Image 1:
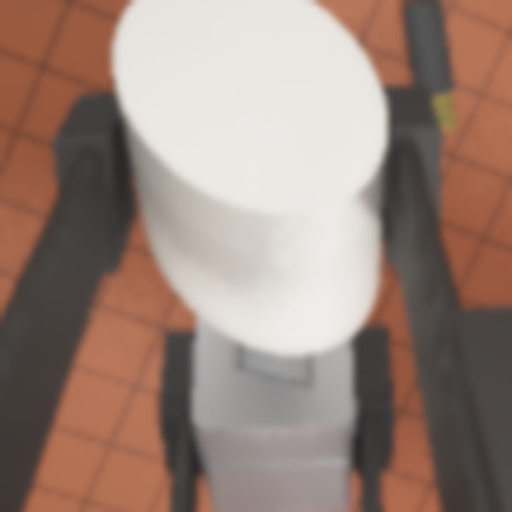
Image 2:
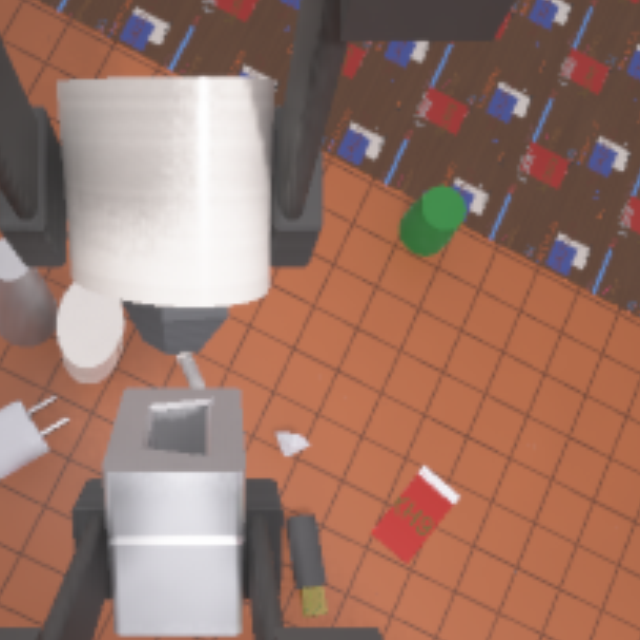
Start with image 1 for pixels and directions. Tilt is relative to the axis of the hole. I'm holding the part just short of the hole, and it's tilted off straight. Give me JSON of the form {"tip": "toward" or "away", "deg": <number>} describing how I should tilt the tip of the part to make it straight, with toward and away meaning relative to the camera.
{"tip": "away", "deg": 2}
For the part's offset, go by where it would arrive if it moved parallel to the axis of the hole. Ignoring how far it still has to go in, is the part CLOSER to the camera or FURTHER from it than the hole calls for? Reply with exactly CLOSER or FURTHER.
CLOSER
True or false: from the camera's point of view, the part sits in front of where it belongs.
True
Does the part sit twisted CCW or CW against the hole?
It sits twisted 28° CCW.
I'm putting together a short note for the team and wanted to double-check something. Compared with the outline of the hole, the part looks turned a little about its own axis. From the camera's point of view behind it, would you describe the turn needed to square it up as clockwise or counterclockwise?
Clockwise
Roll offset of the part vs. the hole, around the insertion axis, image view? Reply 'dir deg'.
ccw 28
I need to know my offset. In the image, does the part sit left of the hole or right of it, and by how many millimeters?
Left of it, 1.5 mm
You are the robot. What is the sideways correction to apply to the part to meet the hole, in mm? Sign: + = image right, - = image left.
+1.5 mm
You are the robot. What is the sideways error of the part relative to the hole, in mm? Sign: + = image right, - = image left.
-1.5 mm
